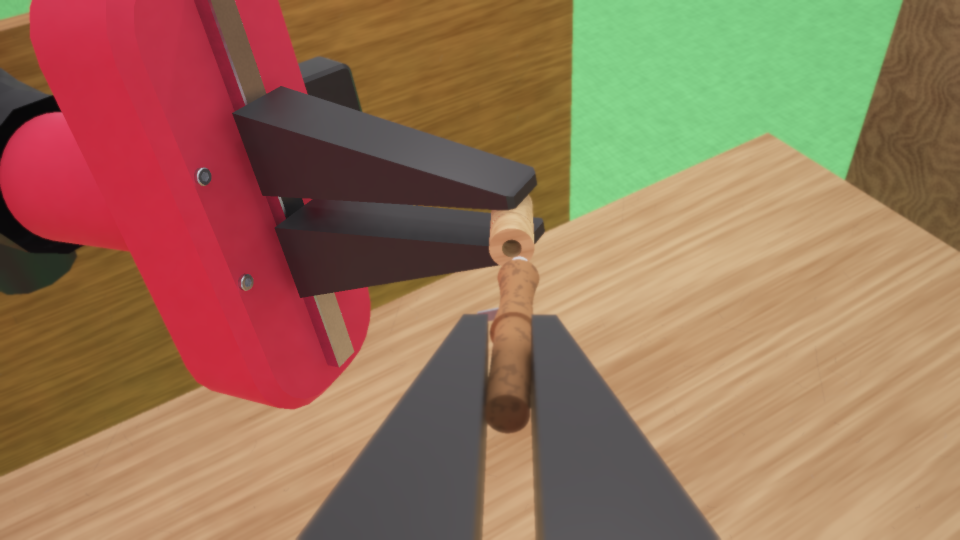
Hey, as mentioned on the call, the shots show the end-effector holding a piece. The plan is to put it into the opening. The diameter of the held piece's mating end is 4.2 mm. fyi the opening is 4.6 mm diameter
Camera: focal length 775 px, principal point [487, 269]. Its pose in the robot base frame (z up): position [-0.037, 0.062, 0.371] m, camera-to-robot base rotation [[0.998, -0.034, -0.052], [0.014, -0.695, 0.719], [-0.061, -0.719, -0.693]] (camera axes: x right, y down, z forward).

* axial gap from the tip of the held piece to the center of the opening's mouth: 11.5 mm

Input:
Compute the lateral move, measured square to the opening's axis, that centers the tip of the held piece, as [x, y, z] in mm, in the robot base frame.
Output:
[-1.8, -0.5, -2.0]
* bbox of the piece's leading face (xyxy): [510, 256, 529, 273]
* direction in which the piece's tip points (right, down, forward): [0.07, -0.40, 0.91]

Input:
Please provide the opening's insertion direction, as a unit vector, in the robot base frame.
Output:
[0.00, 0.97, -0.25]
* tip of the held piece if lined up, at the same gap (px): [511, 273]

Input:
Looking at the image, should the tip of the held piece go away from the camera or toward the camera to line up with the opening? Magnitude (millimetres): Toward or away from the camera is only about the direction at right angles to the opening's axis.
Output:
away, 2.1 mm

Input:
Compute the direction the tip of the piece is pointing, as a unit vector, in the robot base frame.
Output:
[0.04, 0.94, -0.35]
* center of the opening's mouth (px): [511, 248]
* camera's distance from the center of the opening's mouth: 17.8 cm
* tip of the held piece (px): [519, 265]

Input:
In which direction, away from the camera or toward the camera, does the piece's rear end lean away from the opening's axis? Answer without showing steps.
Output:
toward

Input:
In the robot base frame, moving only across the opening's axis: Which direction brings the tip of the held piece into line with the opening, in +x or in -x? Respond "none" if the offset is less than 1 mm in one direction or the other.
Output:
-x

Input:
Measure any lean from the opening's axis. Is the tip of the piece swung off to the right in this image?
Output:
Yes.

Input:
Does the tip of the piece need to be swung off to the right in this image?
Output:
No.
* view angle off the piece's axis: 23°
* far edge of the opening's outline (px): [511, 257]

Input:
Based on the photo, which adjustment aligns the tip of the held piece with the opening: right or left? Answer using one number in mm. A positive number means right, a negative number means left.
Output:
-1.7

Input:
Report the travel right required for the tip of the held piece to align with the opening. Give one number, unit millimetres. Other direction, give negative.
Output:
-1.7
